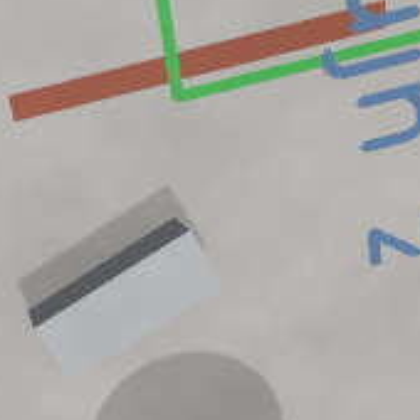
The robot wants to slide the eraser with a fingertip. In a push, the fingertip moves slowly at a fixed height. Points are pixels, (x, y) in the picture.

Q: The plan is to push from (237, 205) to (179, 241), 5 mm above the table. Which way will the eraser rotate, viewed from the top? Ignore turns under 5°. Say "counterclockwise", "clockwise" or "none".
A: none
